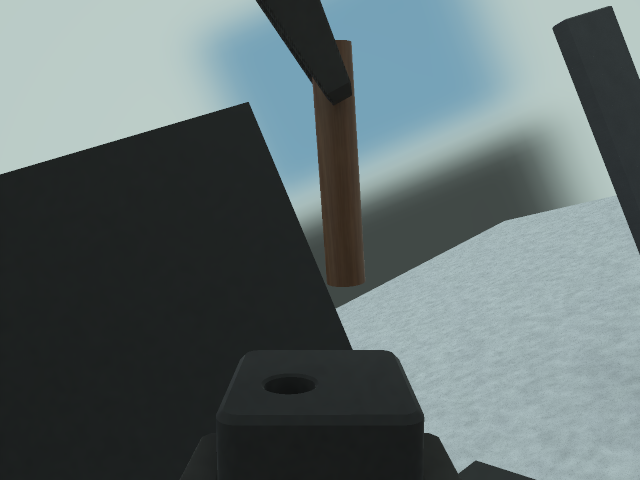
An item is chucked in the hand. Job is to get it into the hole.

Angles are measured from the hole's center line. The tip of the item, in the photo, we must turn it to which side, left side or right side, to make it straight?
left
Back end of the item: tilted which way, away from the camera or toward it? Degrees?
Toward the camera, 4°
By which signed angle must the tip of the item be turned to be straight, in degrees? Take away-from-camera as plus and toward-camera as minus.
-4°
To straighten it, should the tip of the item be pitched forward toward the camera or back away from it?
The tip should be pitched forward toward the camera.
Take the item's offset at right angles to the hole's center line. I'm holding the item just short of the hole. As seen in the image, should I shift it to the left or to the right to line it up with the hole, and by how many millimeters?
To the left, 10.0 mm
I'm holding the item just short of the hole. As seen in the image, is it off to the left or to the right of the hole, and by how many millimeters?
To the right, 10.0 mm
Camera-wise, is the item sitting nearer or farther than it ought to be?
farther
